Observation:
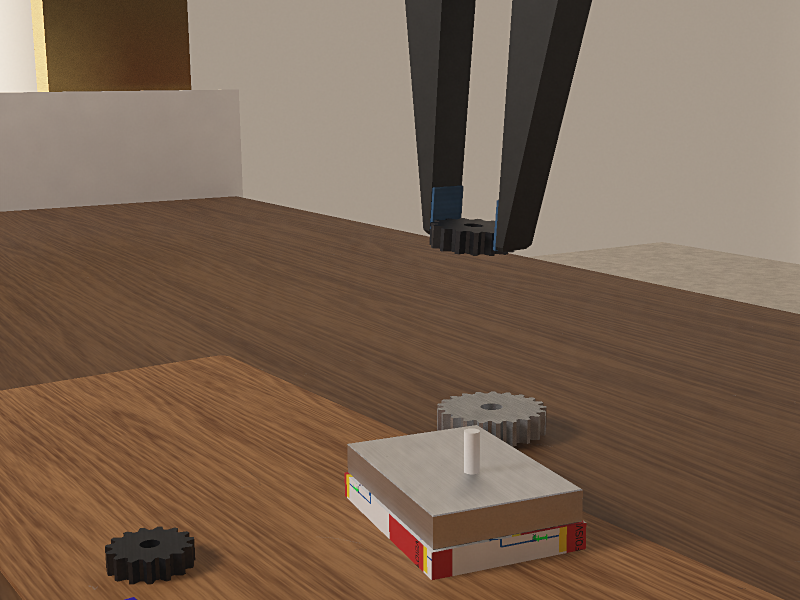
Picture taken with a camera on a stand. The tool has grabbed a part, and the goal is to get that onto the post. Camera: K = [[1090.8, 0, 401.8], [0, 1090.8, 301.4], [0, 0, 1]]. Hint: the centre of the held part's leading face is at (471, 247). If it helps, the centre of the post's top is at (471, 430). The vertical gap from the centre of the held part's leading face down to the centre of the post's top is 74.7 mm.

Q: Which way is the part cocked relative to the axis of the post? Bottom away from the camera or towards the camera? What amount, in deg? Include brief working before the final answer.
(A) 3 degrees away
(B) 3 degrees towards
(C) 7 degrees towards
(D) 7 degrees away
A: If it were straight, the part would be seen about 82° from end-on
It's seen about 79° from end-on
Its top leans 82 - 79 = 3° towards the camera, so its bottom points away from the camera
Answer: A
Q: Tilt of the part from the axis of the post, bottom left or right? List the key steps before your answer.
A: Bottom at (471, 247)
10 mm back along its center line: (473, 222)
If it were straight, that would be at (472, 221)
The difference has a component of 1.7 px right
At about 2.59 px/mm, that's 1.7 / 2.59 = 0.7 mm
Its top leans asin(0.7 / 10) = 4° that way, so its bottom points left
Answer: Left
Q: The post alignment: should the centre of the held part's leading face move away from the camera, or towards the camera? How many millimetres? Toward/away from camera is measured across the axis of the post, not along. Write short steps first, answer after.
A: Bottom at (471, 247), post at (471, 430)
Gap along the axis ≈ 74.7 mm
Pushed straight on, it lands at (471, 431)
Its miss has a component of 0.1 px towards the camera
Scale that way ≈ 0.77 px/mm
Offset = 0.1 / 0.77 = 0.1 mm
Answer: 0.1 mm away
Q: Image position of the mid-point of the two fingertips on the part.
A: (476, 241)
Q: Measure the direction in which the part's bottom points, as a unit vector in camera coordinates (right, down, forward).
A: [-0.05, 0.97, 0.24]
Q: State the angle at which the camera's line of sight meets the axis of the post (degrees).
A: 72
